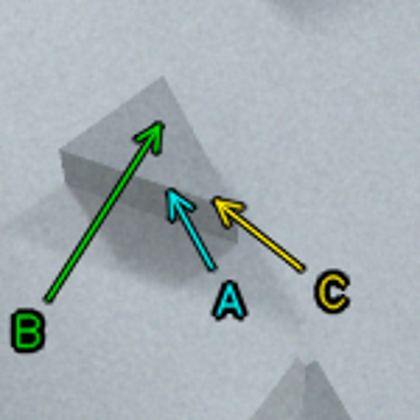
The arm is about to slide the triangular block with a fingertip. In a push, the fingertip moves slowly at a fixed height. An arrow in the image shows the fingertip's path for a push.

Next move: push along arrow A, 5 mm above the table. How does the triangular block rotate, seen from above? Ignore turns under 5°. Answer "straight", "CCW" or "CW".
CCW
